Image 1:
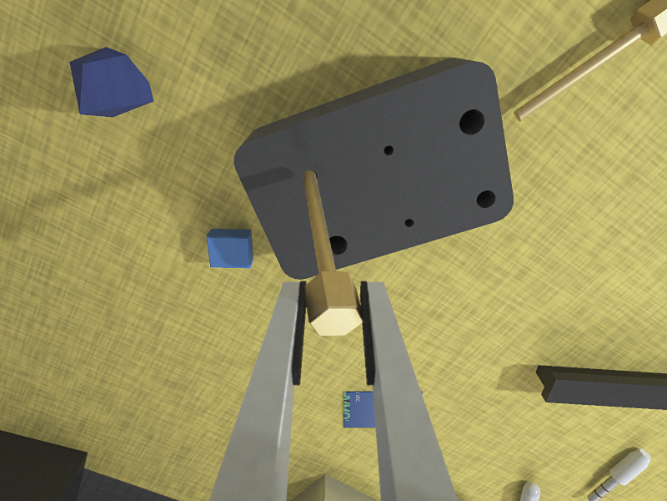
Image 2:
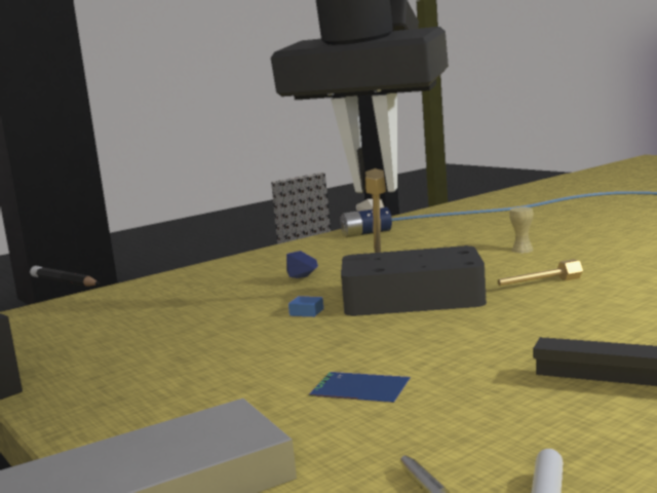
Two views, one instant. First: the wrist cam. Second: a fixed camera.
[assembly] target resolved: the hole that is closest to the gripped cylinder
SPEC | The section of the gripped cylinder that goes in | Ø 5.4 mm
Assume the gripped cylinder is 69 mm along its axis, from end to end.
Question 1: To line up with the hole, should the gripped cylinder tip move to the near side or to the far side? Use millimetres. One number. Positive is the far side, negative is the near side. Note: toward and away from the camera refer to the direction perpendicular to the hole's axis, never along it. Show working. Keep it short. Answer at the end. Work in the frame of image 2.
Image 2: tip at (377, 250), hole at (377, 258)
Image 1: tip at (308, 175), hole at (310, 176)
Let g be the gap along the axis, d the offset away from image 2's camera, and s the offset to the right in image 2
s ≈ 0.5 mm
In image 2 it looks 6.2 mm out along the axis: 0.97 g + 0.25 d = 6.2
In image 1 it looks -0.5 mm out along the axis: 0.3 g - 0.83 d - 0.47 s = -0.5
Solving: g = 5.8 mm, d = 2.4 mm
So: -2.4

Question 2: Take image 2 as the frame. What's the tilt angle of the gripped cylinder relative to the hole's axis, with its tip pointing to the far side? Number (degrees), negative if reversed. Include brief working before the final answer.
If it were straight, the gripped cylinder would be seen about 76° from end-on
It's seen about 55° from end-on
Its rear end leans 76 - 55 = 21° to the near side, so its tip points to the far side
So: +21

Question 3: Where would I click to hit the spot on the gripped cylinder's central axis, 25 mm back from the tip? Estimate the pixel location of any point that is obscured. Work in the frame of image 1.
(317, 217)

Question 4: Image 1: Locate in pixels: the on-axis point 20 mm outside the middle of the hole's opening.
(307, 193)

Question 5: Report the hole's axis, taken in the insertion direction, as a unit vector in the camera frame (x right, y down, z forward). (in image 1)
[0.00, -0.46, 0.89]

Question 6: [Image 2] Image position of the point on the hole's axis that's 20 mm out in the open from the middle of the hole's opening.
(375, 234)

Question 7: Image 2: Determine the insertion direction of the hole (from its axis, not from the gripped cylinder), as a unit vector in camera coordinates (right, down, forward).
[0.09, 0.97, 0.23]

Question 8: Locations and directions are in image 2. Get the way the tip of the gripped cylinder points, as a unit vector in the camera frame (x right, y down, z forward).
[0.05, 0.82, 0.57]

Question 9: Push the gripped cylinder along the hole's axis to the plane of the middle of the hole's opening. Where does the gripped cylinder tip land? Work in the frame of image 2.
(378, 258)

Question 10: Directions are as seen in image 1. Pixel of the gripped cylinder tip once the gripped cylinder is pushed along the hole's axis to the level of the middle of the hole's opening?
(309, 171)
